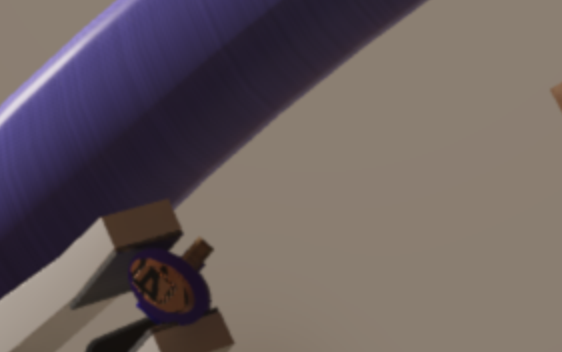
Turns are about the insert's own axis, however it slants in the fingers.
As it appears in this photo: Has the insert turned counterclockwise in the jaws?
yes

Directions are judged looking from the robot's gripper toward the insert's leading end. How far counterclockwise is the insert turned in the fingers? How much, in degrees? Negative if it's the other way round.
-23

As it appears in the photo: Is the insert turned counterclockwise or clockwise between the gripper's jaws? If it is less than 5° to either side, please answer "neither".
counterclockwise

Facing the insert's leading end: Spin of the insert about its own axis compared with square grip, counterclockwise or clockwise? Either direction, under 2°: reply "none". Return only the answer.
counterclockwise
